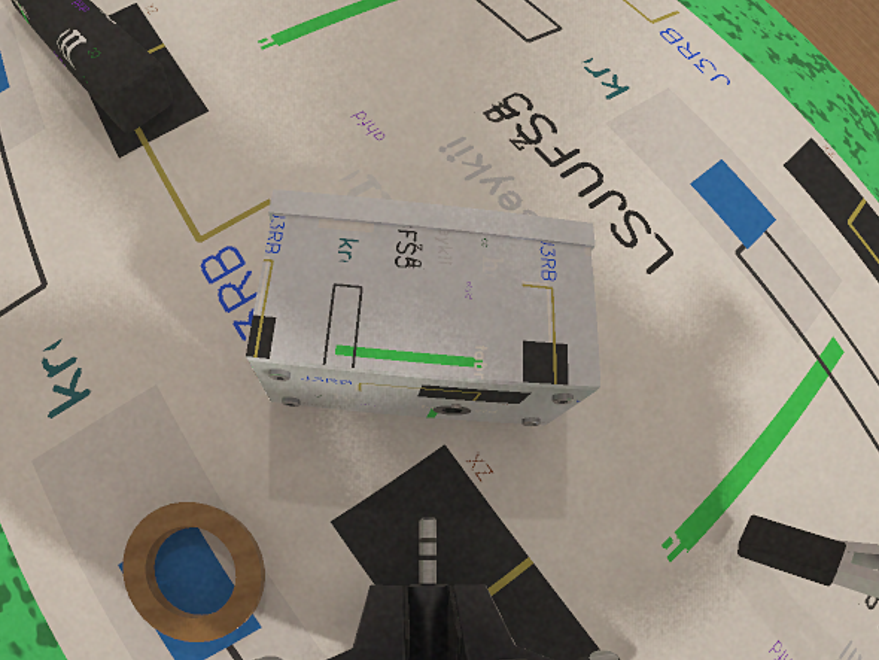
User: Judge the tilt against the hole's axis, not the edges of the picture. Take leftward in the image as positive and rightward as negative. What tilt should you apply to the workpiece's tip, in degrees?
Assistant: -4°

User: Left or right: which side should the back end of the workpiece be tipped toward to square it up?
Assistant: Left

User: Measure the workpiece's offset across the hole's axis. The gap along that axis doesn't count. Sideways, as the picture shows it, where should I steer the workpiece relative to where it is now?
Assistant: Further right

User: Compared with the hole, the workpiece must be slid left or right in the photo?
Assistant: Right

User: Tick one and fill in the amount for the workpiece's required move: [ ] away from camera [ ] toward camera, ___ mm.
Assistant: Toward camera, 2 mm

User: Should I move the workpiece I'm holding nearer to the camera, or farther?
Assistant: I should move it nearer.
